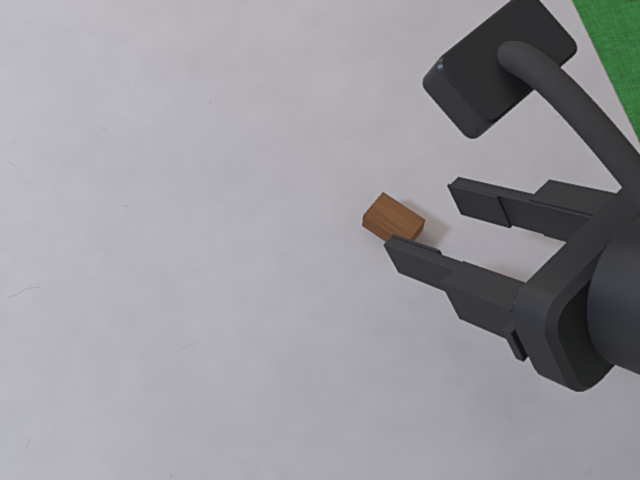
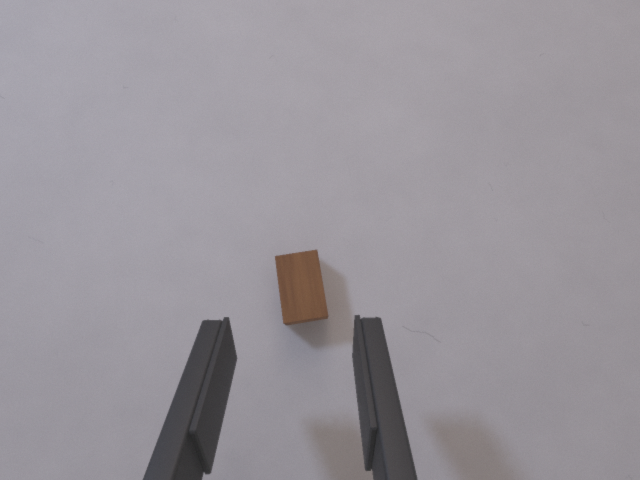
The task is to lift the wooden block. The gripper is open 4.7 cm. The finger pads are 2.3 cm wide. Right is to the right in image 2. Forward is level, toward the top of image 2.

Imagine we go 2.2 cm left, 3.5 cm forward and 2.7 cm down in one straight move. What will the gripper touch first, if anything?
The wooden block
